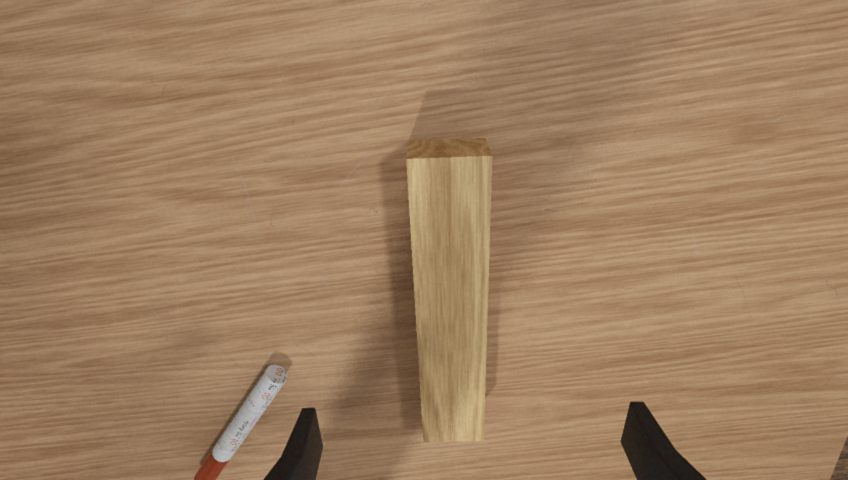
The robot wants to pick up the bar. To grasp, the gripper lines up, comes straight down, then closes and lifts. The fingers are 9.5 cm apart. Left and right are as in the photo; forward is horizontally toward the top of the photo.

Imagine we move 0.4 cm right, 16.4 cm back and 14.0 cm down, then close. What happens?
It's held firmly, and lifts cleanly.

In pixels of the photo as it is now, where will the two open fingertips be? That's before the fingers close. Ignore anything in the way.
(386, 424) and (514, 421)
